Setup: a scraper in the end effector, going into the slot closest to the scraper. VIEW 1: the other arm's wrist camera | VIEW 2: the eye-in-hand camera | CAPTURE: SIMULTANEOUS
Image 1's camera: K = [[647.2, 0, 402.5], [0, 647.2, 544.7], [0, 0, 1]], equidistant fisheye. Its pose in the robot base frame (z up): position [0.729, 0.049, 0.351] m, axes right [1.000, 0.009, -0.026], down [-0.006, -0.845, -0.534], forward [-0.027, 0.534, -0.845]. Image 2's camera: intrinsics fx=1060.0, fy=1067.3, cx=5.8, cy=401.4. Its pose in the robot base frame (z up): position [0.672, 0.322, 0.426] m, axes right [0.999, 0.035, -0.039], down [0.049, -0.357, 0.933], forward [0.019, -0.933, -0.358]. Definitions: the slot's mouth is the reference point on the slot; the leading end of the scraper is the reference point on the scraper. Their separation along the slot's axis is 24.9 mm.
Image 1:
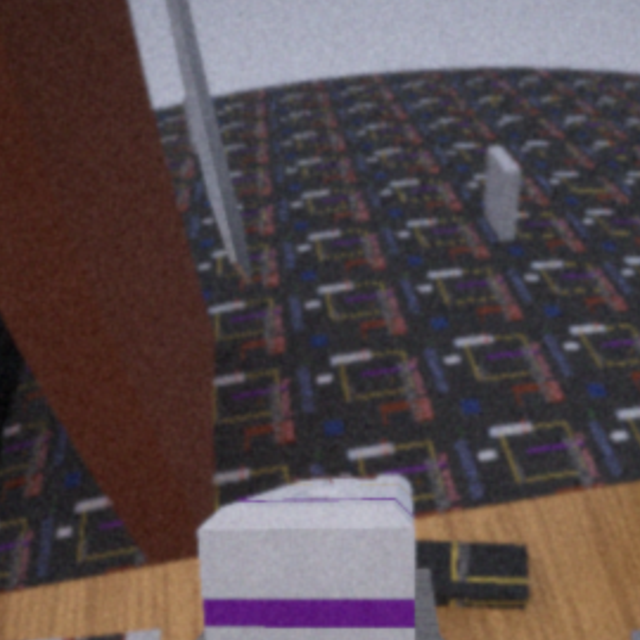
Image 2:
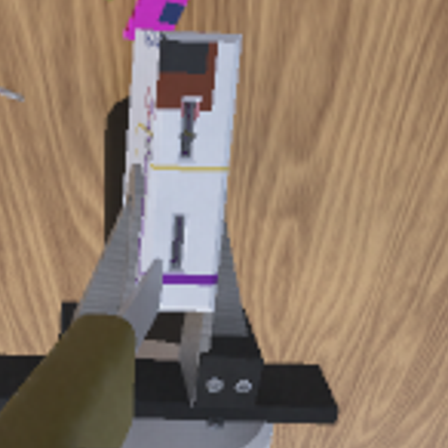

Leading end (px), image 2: (161, 278)
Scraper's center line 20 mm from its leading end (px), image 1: (206, 128)
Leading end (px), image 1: (242, 273)
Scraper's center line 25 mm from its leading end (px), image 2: (145, 303)
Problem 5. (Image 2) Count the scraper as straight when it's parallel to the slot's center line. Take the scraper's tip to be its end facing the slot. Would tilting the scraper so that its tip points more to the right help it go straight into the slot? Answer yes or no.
no
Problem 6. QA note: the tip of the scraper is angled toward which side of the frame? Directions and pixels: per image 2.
Right
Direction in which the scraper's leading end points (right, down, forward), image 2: [0.26, -0.32, 0.91]
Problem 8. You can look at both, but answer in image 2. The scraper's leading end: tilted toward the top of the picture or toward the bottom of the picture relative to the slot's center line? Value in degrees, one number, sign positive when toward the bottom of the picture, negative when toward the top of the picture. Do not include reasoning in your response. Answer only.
1
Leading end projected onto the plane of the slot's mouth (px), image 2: (147, 254)
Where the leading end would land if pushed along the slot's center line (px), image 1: (243, 497)
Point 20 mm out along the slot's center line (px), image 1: (314, 317)
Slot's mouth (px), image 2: (178, 242)
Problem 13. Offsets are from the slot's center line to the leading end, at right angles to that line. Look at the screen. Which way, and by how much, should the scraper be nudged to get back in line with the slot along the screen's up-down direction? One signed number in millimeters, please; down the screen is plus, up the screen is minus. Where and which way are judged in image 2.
-3.1 mm
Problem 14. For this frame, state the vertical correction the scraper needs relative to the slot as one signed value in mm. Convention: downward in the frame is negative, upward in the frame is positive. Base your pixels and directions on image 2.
+3.1 mm
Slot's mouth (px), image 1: (315, 493)
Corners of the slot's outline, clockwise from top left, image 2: (175, 214), (186, 215), (181, 269), (170, 268)
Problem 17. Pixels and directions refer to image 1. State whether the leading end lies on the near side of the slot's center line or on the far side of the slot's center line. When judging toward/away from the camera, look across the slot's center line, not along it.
Near side
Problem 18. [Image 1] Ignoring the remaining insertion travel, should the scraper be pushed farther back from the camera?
Yes.
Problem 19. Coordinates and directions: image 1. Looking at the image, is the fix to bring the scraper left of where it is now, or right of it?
The fix is to bring it right.
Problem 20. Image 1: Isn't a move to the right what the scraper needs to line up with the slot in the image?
Yes
